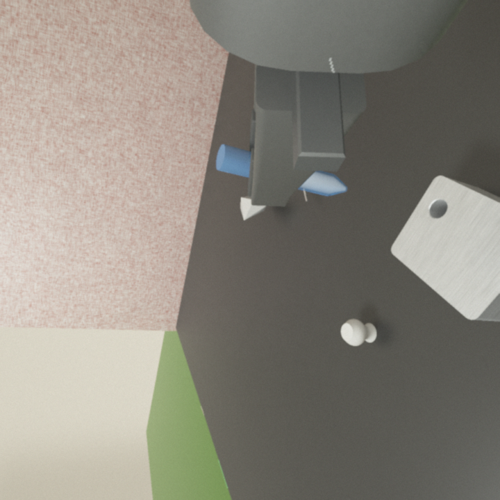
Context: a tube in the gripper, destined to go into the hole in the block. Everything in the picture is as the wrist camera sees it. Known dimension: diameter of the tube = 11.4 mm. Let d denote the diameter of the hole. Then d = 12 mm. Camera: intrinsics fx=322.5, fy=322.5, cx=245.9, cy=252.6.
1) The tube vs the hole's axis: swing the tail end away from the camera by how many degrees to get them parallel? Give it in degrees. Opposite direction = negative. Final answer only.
0
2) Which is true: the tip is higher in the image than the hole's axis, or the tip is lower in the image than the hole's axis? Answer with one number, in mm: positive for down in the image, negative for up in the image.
2.2
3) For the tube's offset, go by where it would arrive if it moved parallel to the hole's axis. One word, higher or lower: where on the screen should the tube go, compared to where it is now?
higher
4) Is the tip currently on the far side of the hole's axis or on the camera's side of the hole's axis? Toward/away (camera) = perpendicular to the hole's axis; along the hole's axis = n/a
Camera's side
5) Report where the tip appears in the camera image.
[345, 189]
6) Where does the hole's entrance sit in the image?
[437, 208]
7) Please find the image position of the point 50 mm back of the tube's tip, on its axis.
[262, 167]
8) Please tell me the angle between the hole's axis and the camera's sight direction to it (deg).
38°
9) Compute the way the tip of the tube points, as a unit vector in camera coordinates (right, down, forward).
[0.91, 0.12, 0.40]
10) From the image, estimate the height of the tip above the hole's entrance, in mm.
74.6 mm
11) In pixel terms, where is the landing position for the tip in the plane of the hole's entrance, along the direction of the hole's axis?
[439, 212]
